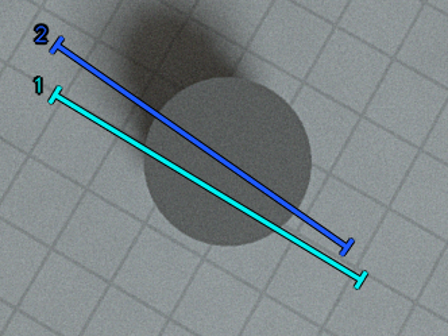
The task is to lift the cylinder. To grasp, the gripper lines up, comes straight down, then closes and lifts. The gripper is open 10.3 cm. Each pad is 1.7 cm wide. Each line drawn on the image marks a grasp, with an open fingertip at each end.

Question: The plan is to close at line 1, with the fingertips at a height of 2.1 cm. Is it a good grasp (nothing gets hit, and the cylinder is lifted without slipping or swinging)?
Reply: Yes
